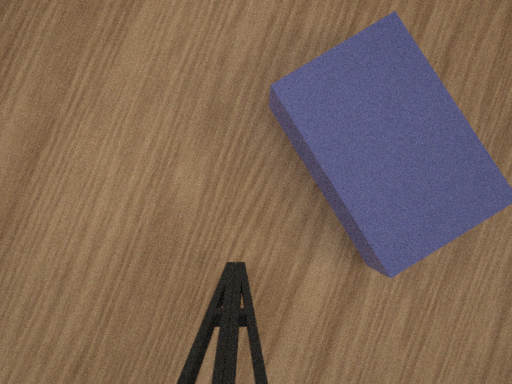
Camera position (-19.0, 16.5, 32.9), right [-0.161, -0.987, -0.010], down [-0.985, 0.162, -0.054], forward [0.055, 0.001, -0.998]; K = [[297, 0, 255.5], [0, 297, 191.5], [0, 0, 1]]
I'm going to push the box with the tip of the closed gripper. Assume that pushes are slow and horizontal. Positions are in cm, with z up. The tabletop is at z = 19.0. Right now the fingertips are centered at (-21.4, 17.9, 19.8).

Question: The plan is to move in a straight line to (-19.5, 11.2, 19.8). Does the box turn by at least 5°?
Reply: Yes.
